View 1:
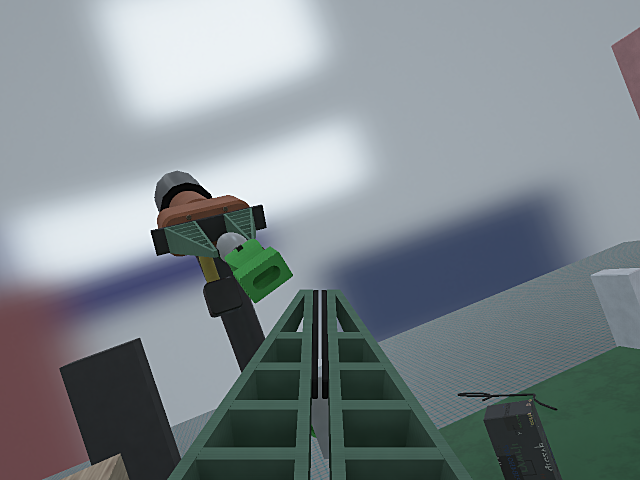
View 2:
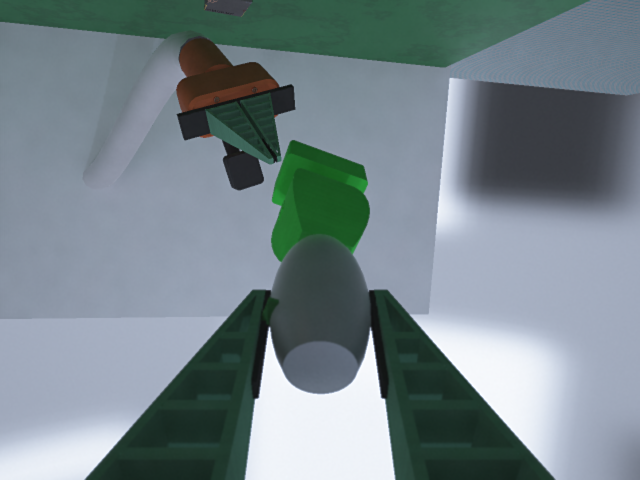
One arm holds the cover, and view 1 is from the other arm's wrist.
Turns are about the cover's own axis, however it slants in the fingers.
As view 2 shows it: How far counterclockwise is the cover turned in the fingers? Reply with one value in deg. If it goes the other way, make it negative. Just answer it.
-21
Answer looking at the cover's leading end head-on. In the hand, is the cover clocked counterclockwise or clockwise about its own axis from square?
counterclockwise
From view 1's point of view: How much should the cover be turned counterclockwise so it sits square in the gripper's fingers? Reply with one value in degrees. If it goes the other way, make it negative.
-21
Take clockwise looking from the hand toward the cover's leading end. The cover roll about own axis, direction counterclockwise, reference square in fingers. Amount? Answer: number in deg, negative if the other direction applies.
-21
